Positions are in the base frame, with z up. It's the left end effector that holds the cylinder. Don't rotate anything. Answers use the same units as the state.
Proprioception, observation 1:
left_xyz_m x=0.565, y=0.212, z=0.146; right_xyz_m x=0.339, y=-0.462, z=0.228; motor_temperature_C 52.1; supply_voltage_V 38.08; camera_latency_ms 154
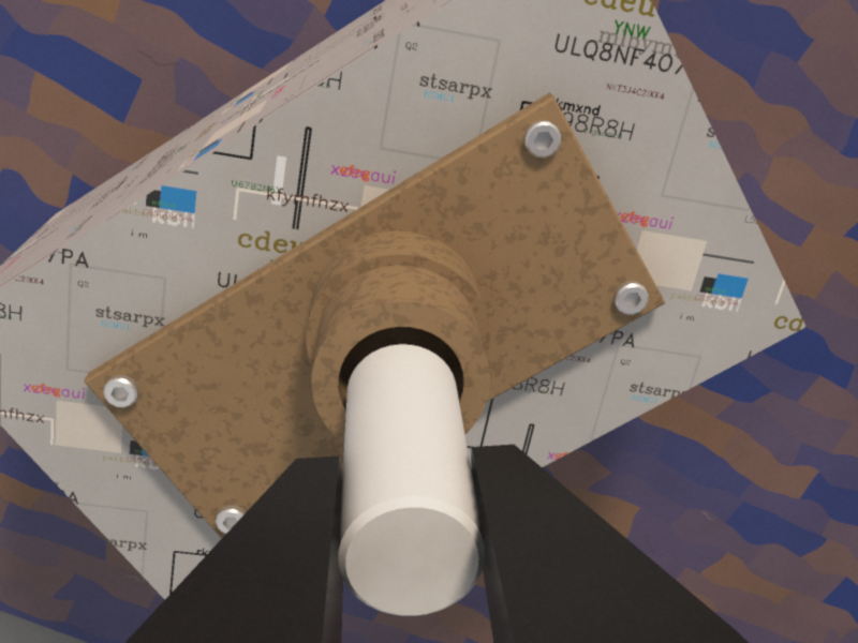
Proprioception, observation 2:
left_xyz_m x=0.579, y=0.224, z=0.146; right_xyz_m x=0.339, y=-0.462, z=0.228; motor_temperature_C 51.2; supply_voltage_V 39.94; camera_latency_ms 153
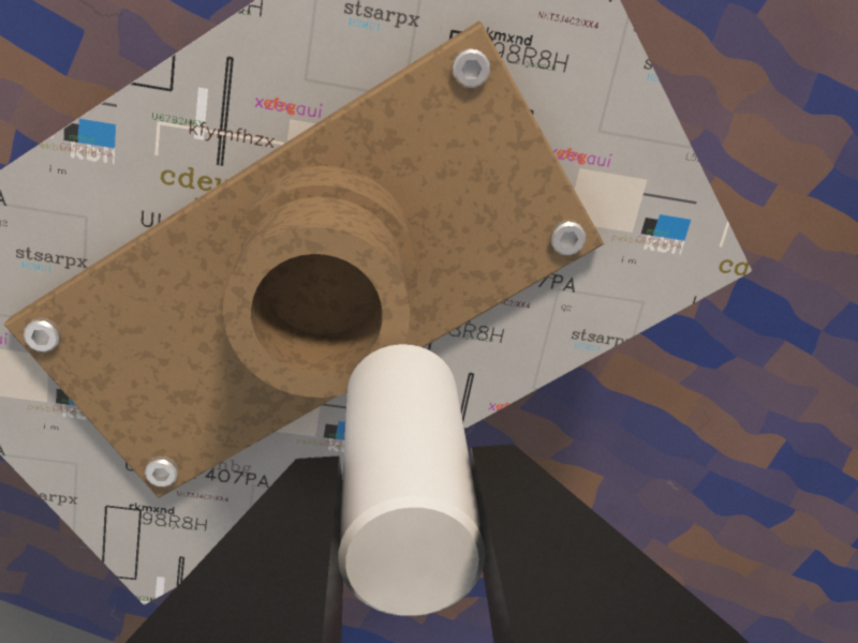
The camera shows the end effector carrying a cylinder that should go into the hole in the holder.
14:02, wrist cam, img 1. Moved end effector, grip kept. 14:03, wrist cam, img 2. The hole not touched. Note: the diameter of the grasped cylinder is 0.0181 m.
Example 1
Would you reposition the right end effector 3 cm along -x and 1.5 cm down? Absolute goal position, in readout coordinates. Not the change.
x=0.309, y=-0.462, z=0.213
